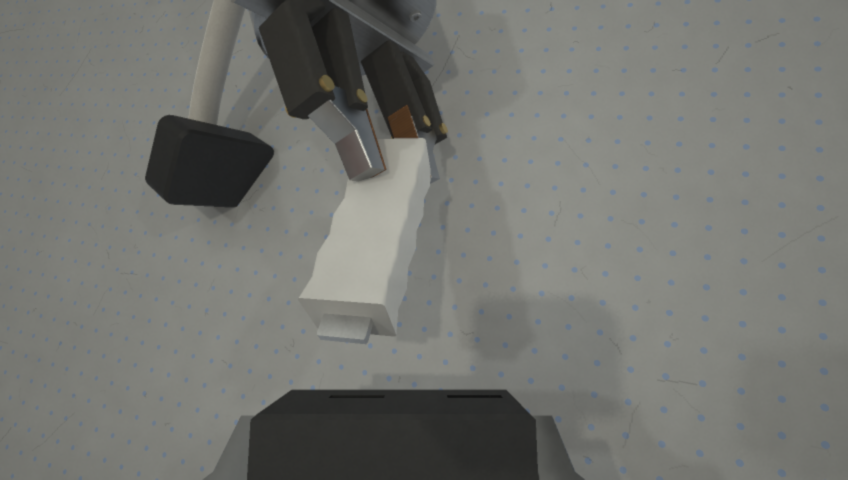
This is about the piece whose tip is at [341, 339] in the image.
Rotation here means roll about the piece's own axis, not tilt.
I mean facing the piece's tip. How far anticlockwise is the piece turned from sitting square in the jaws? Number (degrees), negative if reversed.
-26
